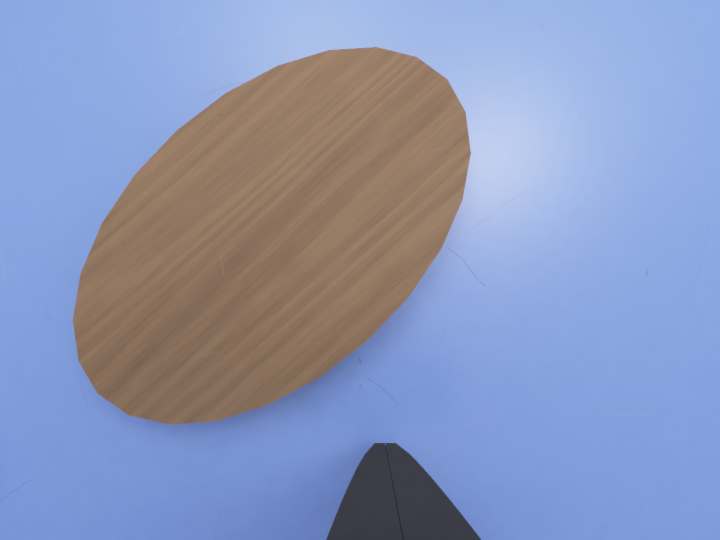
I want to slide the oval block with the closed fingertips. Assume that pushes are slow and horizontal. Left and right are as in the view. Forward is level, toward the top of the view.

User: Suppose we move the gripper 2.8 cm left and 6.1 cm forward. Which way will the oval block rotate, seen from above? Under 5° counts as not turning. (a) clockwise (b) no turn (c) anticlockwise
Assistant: b

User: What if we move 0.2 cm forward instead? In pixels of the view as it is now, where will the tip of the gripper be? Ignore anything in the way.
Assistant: (385, 459)
